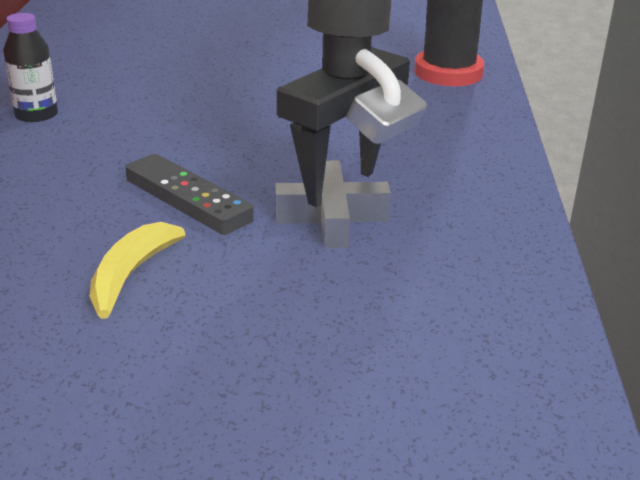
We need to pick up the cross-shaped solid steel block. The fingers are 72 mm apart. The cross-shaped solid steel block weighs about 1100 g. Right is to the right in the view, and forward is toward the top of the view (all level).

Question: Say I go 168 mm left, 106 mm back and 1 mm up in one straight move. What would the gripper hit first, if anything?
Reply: Nothing
